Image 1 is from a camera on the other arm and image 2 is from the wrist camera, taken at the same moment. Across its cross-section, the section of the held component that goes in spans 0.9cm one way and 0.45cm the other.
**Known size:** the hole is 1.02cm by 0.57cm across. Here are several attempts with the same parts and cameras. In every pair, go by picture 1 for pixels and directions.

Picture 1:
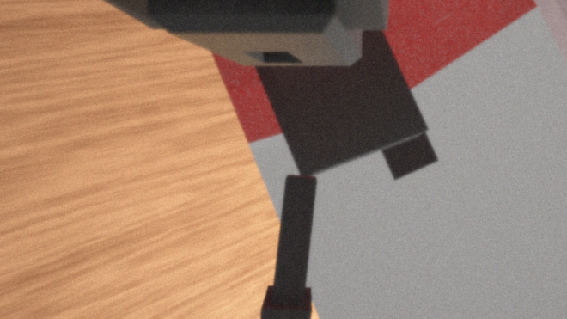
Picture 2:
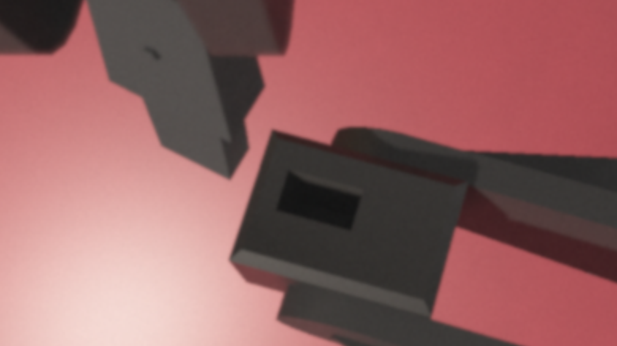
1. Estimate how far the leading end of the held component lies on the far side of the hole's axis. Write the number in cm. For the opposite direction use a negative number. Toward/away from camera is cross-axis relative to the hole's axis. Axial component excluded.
1.14
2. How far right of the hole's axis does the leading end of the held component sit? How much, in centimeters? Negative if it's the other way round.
0.41
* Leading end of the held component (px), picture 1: x=301, y=176
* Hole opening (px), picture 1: x=274, y=57

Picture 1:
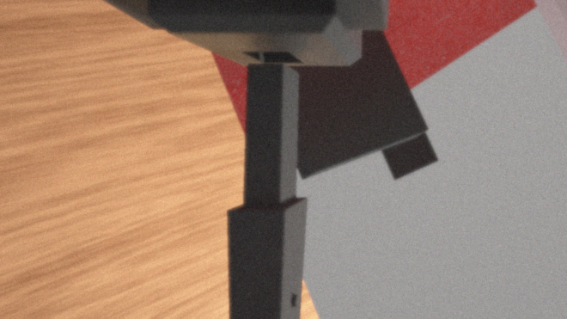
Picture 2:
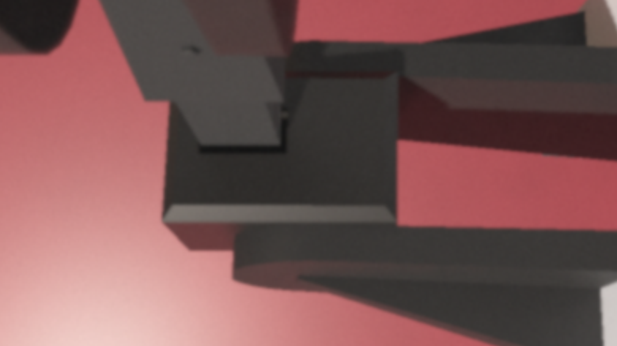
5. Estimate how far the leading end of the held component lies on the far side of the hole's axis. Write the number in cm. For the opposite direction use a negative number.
0.00
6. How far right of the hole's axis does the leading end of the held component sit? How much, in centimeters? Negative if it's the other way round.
0.00
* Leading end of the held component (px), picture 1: x=274, y=68
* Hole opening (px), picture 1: x=274, y=57

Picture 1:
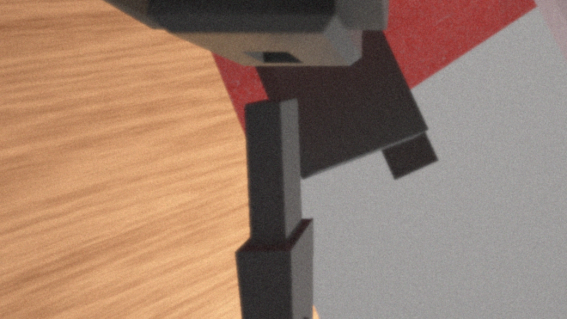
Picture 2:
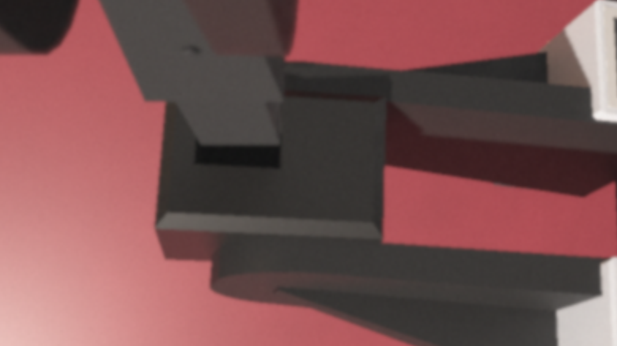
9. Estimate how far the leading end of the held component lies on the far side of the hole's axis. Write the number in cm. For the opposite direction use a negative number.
-0.03
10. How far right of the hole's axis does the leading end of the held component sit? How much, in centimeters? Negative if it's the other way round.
-0.02
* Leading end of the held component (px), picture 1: x=272, y=100
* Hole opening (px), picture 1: x=274, y=57

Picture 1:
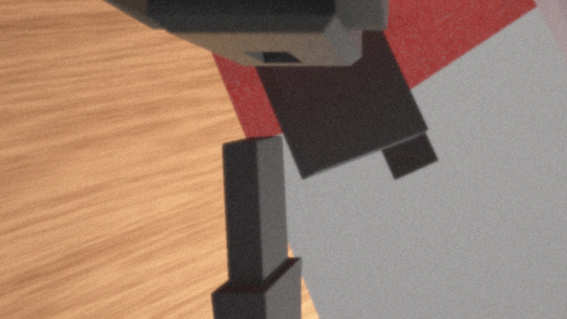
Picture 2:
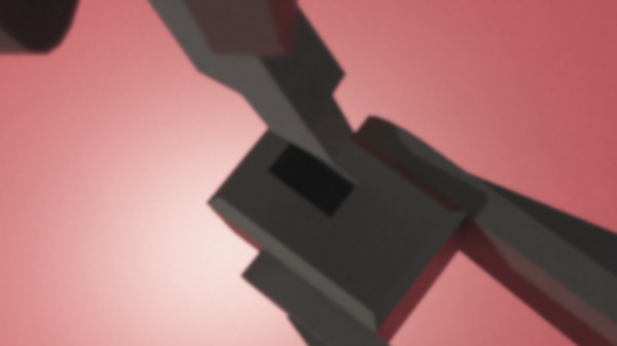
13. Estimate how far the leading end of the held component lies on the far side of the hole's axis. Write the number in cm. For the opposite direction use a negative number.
0.09
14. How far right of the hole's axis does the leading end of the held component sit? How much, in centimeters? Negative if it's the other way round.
-0.24
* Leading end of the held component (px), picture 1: x=253, y=139
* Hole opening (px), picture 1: x=274, y=57

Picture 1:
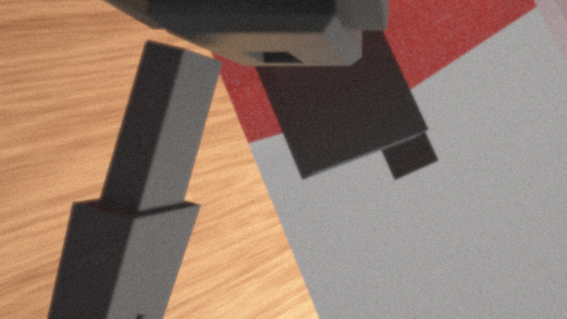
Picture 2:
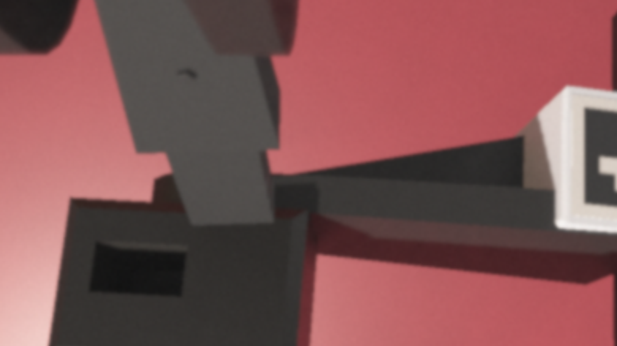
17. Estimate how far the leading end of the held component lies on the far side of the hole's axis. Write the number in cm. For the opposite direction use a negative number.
-0.70
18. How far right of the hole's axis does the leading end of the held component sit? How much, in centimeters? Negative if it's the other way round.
-1.02
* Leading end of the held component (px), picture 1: x=187, y=51
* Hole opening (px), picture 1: x=274, y=57

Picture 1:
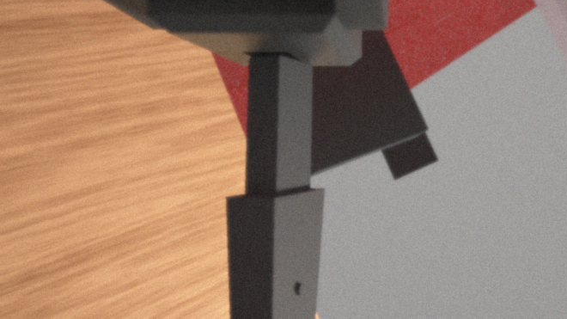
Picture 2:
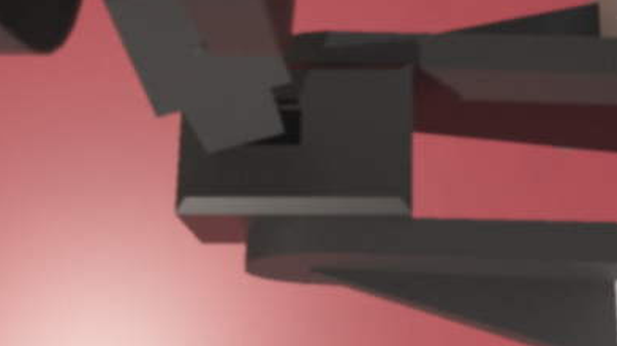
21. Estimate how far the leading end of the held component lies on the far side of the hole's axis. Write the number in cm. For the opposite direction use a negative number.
0.15
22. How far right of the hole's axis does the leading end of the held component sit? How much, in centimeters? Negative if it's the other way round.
0.10
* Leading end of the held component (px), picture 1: x=282, y=60
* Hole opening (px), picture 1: x=274, y=57
